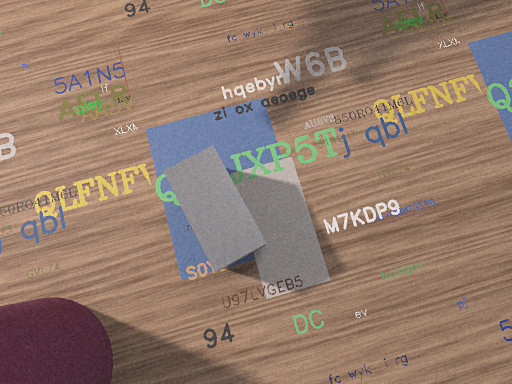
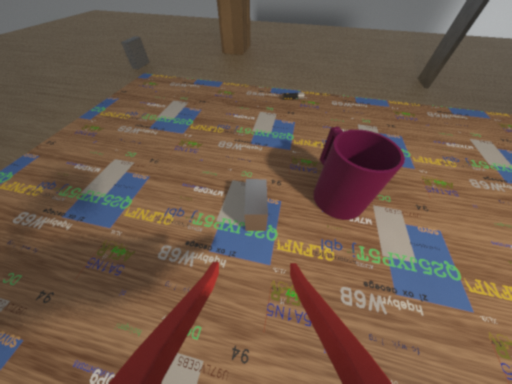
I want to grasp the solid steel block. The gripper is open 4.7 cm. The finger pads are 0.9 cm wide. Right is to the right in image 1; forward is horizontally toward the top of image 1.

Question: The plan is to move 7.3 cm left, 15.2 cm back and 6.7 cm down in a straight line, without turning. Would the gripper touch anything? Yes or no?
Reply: Yes
